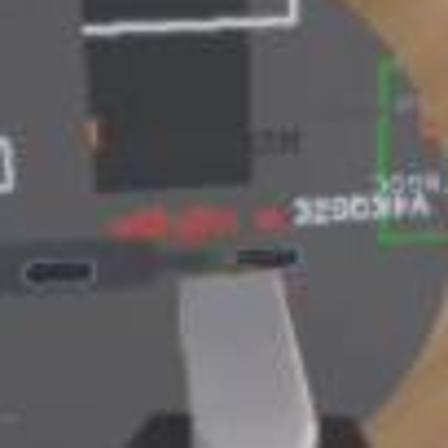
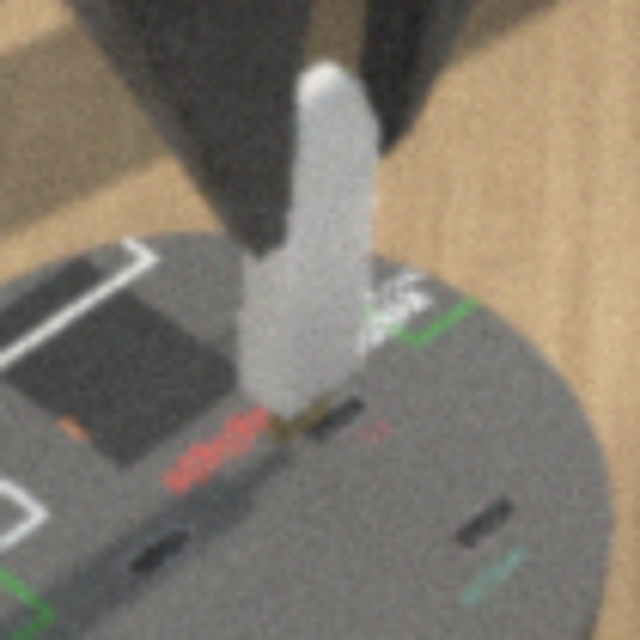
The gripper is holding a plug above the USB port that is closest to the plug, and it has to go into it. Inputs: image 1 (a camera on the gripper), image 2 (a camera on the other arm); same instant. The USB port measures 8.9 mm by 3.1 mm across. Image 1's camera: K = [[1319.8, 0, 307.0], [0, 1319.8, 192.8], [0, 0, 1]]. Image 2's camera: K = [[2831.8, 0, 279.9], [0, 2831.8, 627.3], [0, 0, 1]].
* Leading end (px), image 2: (299, 423)
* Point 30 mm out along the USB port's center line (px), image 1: (296, 379)
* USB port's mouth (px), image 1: (266, 258)
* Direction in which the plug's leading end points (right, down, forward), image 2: [-0.03, 0.64, 0.77]
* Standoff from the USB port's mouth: 3.5 mm
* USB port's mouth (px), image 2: (336, 420)
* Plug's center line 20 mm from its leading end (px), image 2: (305, 287)
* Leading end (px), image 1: (224, 272)
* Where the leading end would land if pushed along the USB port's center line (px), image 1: (222, 259)
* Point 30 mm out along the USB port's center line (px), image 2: (349, 213)
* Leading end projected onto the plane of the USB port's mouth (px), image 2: (297, 446)
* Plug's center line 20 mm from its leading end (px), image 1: (238, 351)

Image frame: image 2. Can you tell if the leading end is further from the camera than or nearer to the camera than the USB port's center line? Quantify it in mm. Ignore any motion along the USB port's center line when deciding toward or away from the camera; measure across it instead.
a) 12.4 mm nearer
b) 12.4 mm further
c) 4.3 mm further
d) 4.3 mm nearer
d

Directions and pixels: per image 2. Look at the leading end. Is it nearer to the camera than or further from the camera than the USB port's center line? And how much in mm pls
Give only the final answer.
4.3 mm nearer
